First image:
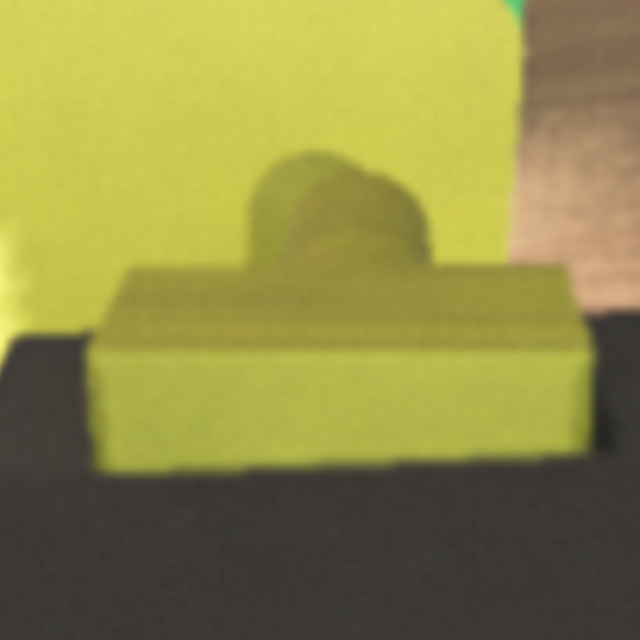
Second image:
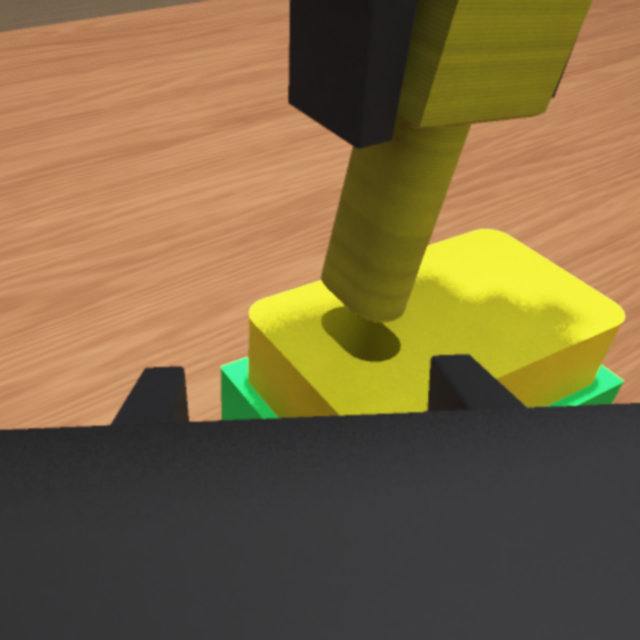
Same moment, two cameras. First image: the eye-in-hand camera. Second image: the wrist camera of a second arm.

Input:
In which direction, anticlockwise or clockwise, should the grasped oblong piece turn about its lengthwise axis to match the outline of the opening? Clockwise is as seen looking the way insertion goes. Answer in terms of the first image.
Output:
Clockwise

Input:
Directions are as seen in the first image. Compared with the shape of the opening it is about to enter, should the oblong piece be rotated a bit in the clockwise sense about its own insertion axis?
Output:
Yes

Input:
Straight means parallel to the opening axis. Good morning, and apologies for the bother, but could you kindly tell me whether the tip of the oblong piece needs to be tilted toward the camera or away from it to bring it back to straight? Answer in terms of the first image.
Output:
Toward

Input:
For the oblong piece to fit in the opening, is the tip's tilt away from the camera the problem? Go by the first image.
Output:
Yes

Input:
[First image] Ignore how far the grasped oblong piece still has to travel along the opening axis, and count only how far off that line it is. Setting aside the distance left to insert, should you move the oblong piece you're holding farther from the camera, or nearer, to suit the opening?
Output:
Farther
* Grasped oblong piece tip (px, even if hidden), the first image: [359, 278]
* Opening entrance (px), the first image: [314, 253]
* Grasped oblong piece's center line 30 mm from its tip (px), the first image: [350, 403]
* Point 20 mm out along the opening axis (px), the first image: [329, 332]
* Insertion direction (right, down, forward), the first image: [-0.02, -0.42, 0.91]
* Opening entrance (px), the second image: [360, 332]
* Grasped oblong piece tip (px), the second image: [361, 294]
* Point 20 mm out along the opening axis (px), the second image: [373, 253]
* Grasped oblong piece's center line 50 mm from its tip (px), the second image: [442, 23]
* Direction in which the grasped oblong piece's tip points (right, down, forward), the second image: [-0.15, 0.72, 0.67]
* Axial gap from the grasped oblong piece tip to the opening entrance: 12.4 mm
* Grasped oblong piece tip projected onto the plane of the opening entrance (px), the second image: [353, 342]
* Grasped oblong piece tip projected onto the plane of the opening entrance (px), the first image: [348, 233]
